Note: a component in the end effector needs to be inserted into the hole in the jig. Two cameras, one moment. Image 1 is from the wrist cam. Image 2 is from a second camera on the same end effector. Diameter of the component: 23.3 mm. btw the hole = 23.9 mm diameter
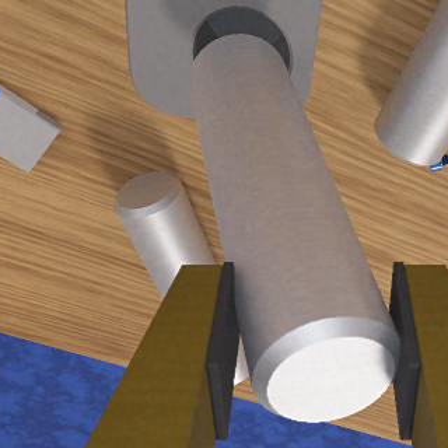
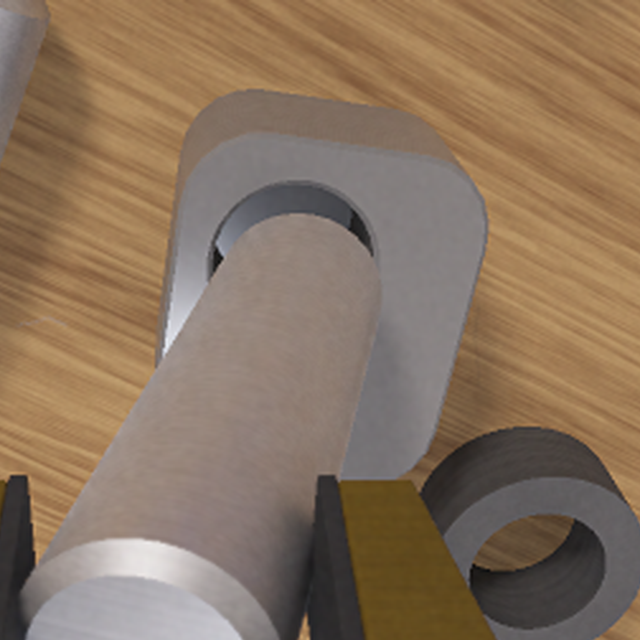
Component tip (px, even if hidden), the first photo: [237, 79]
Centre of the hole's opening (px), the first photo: [241, 59]
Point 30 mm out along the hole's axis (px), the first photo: [232, 125]
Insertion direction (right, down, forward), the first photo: [-0.01, -0.75, 0.67]
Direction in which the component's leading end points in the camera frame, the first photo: [-0.22, -0.72, 0.65]
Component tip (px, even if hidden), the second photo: [300, 293]
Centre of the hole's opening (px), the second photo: [293, 268]
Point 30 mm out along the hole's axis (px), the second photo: [310, 343]
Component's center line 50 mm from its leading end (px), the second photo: [235, 446]
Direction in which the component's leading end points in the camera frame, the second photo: [0.22, -0.54, 0.81]
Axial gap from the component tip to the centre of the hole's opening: 10.4 mm
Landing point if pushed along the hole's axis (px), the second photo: [294, 269]
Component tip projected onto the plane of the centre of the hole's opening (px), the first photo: [240, 58]
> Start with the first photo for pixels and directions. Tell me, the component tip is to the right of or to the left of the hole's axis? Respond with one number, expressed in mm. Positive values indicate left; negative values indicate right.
0.3
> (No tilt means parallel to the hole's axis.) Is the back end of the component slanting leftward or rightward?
It slants rightward.
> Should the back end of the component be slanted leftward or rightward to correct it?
It should be slanted leftward.
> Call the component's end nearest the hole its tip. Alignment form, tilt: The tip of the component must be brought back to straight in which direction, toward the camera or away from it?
The tip must be brought back 3° toward the camera.
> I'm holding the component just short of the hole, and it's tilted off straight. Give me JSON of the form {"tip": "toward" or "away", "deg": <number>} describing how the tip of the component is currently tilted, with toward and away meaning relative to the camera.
{"tip": "away", "deg": 3}
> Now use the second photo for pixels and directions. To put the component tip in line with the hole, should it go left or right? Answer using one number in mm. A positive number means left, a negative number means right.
0.2
